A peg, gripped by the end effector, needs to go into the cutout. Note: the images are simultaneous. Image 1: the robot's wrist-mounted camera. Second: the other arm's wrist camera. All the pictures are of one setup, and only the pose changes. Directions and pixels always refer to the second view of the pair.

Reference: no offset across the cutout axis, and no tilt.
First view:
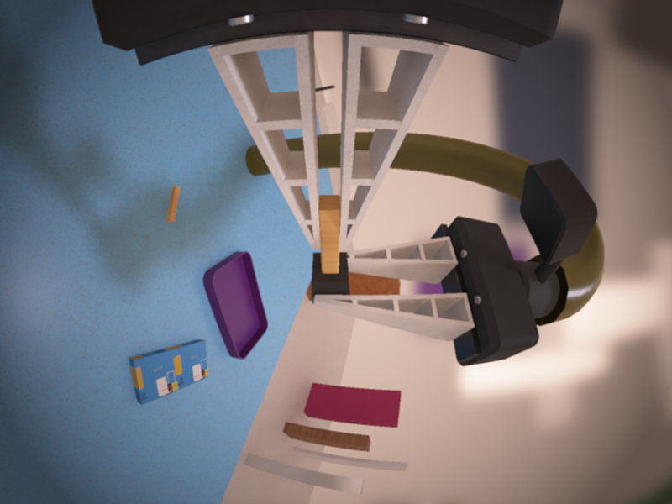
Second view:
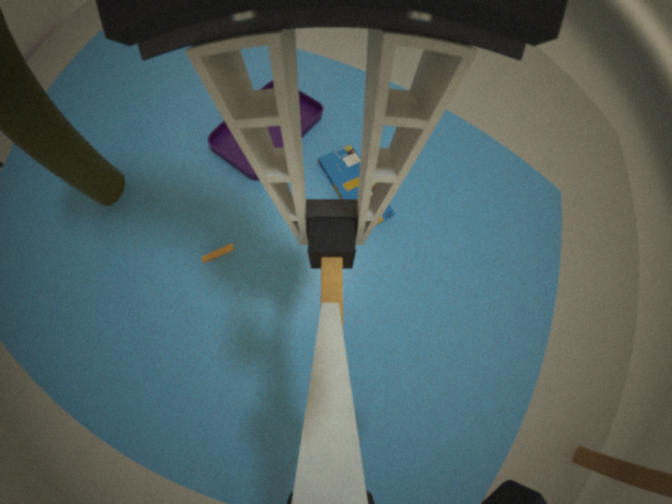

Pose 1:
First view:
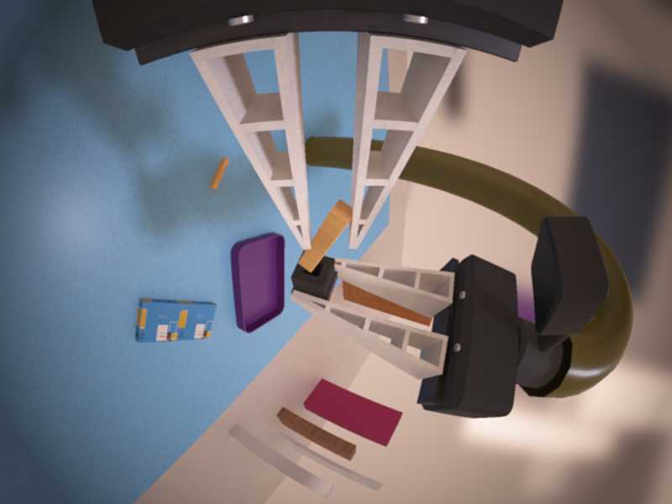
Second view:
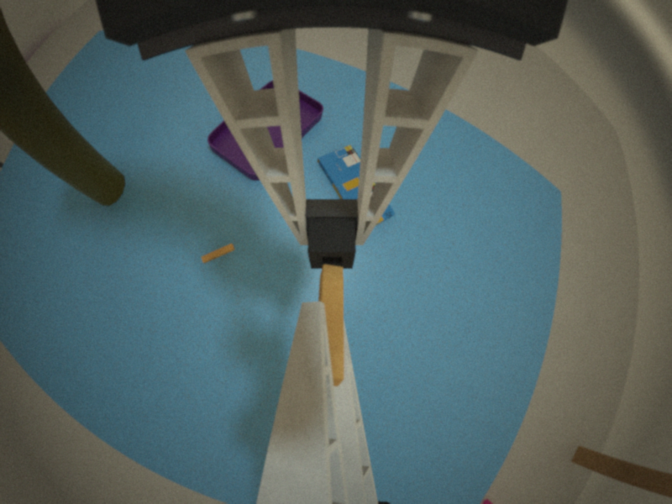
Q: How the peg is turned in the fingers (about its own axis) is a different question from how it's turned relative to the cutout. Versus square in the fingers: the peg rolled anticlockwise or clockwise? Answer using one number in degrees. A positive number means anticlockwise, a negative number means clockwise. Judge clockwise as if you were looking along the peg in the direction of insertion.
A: -31
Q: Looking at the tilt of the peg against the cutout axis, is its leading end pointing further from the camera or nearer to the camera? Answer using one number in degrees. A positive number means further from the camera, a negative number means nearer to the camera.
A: 22
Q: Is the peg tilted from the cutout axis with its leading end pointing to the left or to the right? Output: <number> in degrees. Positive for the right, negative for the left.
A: 1
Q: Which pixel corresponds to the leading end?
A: (331, 272)
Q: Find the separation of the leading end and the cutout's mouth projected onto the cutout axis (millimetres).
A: 4

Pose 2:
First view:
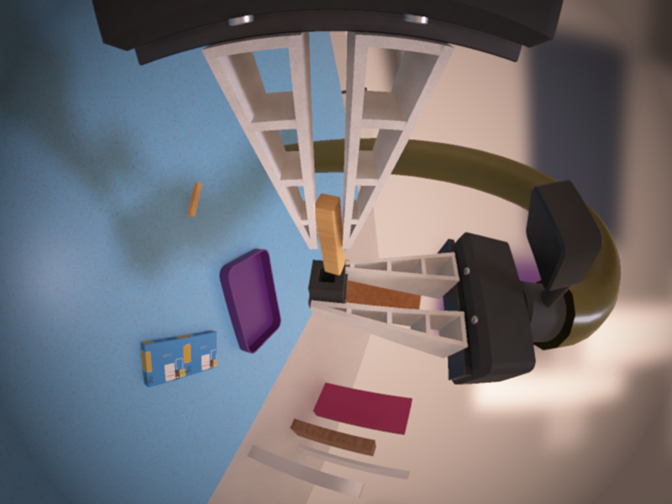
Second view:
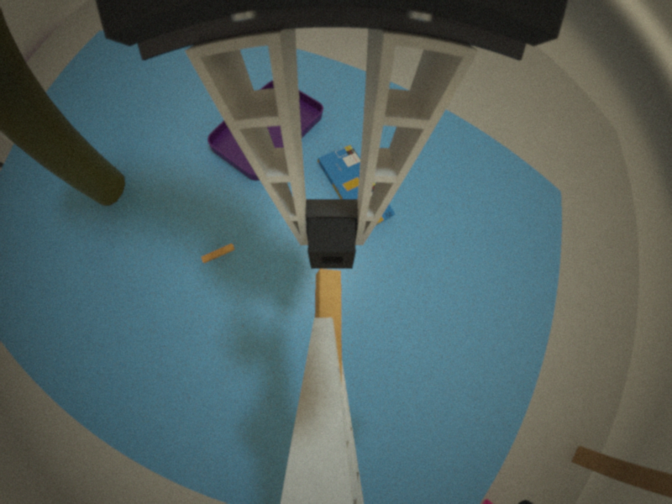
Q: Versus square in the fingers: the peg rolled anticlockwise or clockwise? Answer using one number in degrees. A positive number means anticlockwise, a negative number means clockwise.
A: -22
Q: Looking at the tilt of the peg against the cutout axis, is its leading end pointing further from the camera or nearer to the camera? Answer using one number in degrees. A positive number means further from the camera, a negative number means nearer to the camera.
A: -2
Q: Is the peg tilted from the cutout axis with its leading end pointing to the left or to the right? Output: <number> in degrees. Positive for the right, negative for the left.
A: 0
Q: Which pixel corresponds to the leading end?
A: (328, 272)
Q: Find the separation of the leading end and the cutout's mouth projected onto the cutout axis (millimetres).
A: 7

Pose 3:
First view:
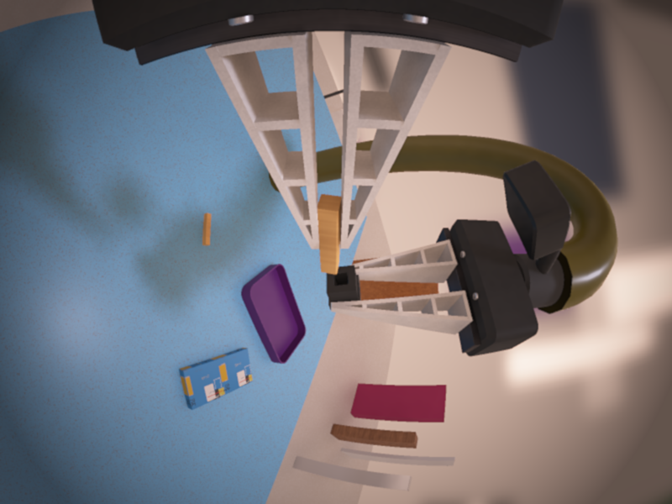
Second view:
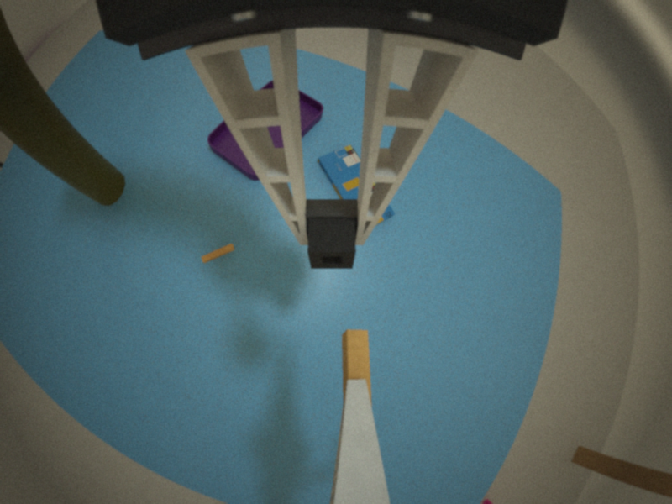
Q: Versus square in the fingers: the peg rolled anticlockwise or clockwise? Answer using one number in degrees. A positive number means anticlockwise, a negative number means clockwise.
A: -11
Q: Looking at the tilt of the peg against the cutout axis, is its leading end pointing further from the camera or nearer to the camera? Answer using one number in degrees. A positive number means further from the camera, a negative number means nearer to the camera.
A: 10
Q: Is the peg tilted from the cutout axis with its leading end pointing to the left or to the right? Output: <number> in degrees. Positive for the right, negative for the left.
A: -1
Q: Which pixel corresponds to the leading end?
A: (354, 332)
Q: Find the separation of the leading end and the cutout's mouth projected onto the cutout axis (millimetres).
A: 29

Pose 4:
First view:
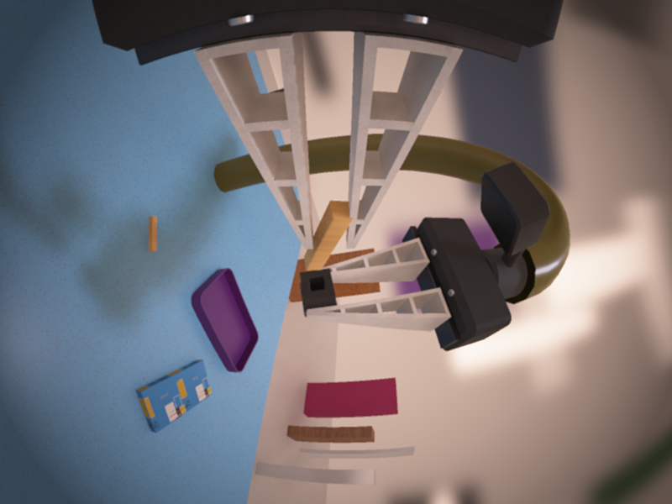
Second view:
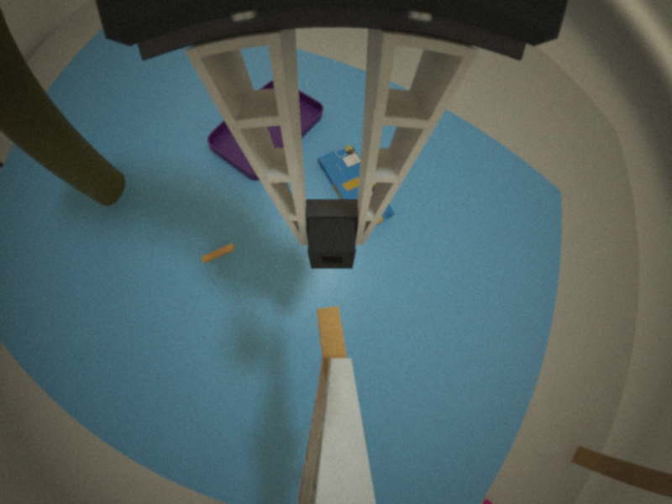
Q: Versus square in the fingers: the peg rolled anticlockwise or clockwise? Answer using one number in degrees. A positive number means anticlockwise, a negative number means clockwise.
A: 10
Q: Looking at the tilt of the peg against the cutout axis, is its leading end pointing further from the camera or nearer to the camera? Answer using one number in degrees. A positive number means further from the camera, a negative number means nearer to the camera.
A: 16
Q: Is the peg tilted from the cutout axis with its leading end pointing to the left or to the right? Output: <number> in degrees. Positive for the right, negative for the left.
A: -7
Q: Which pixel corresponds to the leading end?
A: (328, 312)
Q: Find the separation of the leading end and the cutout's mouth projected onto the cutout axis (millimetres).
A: 21

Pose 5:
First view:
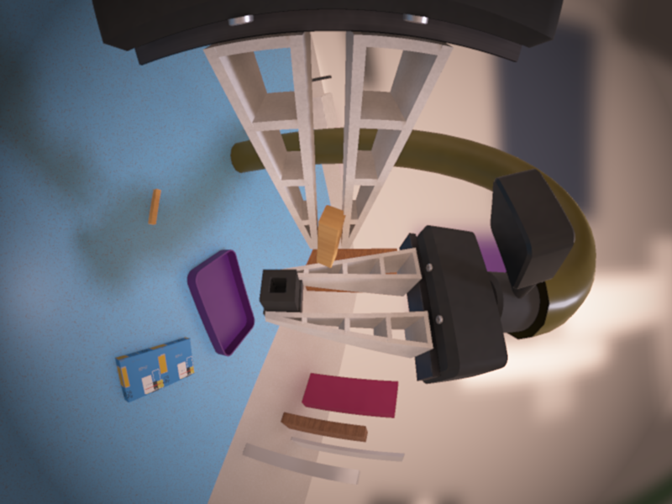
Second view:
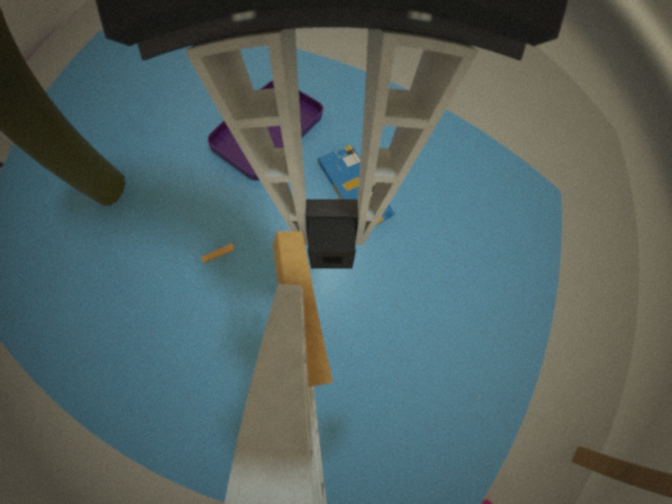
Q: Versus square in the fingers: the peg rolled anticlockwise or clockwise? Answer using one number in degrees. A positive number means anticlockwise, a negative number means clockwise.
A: -22
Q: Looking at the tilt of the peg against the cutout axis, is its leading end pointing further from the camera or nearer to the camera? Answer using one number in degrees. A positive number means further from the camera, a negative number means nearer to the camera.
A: 5
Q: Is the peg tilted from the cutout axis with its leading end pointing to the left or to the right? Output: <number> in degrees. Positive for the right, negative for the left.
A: -12
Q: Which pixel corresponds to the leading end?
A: (287, 238)
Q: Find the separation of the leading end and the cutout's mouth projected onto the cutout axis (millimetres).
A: 2
